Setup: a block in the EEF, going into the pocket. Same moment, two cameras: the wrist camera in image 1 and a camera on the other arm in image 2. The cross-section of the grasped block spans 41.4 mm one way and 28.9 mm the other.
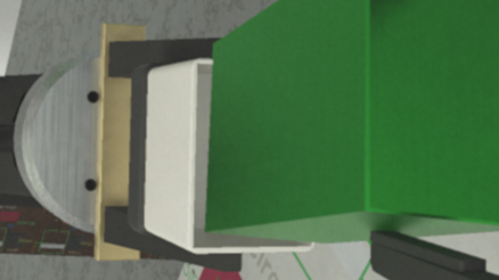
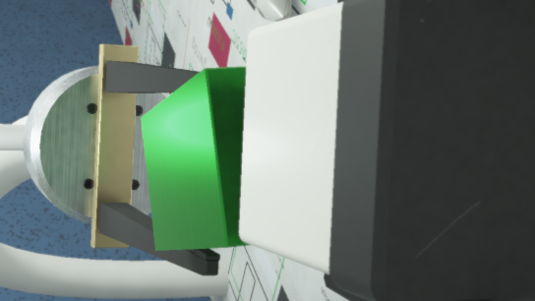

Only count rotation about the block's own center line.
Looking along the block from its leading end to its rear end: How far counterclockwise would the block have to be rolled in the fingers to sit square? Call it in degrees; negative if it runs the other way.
-6
